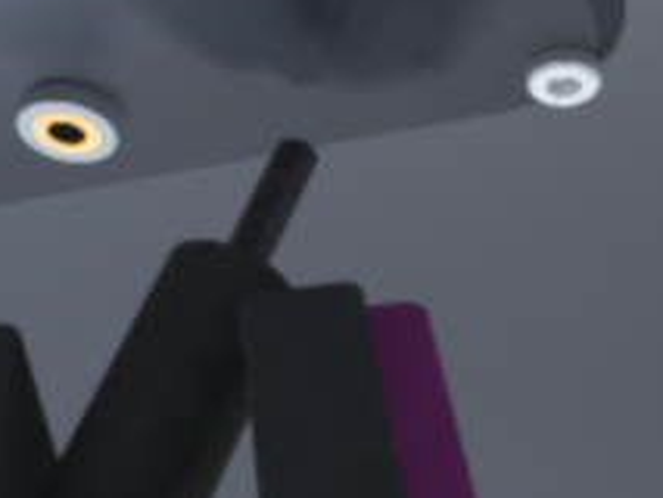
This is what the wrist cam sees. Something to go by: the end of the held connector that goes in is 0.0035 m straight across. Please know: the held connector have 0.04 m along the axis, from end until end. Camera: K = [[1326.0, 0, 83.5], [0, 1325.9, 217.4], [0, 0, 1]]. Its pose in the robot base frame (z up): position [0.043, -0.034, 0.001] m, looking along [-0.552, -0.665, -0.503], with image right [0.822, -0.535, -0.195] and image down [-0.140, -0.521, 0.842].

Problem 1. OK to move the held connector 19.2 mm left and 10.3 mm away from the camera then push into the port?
No. Tilt the held connector's rear end 15° right and 2° away from the camera, pivoting on its tip. Then make that move, and slide it straight in.

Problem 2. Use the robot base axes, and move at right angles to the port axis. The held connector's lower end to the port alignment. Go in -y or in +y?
+y

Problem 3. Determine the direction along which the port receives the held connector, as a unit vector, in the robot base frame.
[0.00, 0.00, -1.00]

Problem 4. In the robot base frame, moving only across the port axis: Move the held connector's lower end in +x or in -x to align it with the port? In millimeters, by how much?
-x, 21.6 mm

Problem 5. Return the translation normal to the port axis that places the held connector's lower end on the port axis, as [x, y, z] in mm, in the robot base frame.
[-21.6, 2.9, 0.0]
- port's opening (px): [66, 133]
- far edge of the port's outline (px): [65, 144]
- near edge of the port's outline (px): [67, 120]
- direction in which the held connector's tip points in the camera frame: [0.44, -0.74, 0.51]
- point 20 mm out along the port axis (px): [16, 334]
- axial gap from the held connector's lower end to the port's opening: 4.2 mm
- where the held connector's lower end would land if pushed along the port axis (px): [305, 106]
